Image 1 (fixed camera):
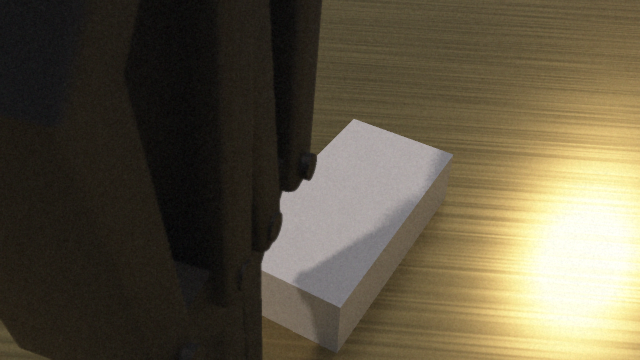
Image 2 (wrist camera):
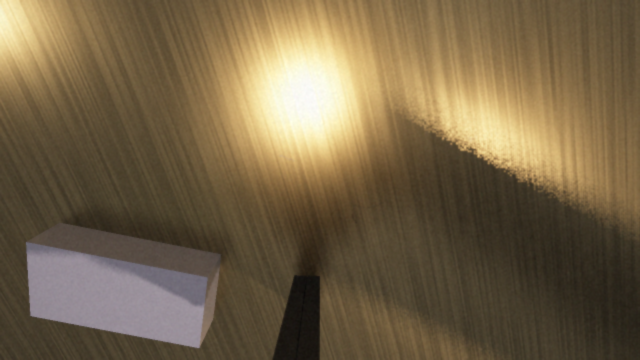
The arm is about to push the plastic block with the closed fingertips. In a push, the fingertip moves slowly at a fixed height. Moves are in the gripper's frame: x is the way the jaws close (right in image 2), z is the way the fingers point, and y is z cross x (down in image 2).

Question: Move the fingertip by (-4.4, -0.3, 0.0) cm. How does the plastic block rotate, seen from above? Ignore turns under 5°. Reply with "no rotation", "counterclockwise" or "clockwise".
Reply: no rotation
